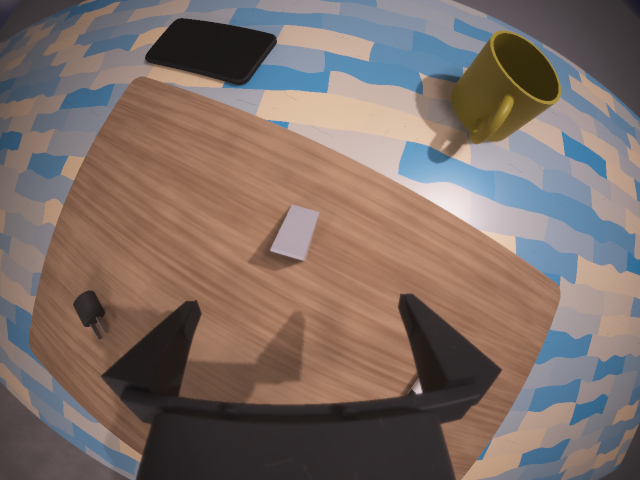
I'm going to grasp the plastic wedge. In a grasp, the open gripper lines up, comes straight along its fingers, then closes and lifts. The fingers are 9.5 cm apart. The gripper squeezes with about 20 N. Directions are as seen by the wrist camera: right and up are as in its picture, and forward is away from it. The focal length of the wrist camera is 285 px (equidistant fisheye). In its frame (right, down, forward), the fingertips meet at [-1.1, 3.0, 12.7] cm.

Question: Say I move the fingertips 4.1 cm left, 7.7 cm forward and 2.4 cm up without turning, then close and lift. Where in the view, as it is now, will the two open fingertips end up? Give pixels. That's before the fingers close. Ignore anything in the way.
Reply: [190, 250] and [313, 245]

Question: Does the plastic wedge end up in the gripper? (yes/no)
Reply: no
